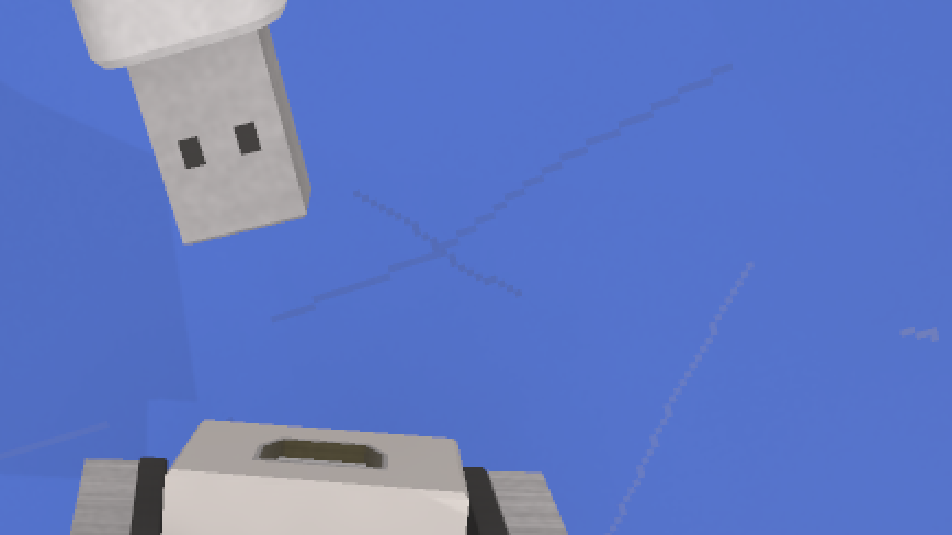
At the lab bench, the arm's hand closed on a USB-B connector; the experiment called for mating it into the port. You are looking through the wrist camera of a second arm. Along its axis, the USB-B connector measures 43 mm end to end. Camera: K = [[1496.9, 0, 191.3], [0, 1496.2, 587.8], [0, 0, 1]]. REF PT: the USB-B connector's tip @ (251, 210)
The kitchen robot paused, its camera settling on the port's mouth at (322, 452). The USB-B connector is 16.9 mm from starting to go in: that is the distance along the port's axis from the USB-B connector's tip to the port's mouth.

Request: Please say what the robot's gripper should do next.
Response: Swing the USB-B connector's rear end 18.6 degrees right and 18.1 degrees farther from the camera, pivoting on its tip. Turn it 2.7 degrees counterclockwise, as seen from its rear end. Move the USB-B connector 6.0 mm right and 7.1 mm farther from the camera. Then slide it straight in.

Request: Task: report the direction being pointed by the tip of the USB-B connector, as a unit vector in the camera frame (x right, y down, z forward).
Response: [0.29, 0.80, 0.53]

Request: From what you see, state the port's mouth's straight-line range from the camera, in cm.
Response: 10.8 cm

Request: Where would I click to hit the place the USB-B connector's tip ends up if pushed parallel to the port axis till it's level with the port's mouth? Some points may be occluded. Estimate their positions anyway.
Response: (235, 468)

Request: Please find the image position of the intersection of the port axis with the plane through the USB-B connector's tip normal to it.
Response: (341, 210)
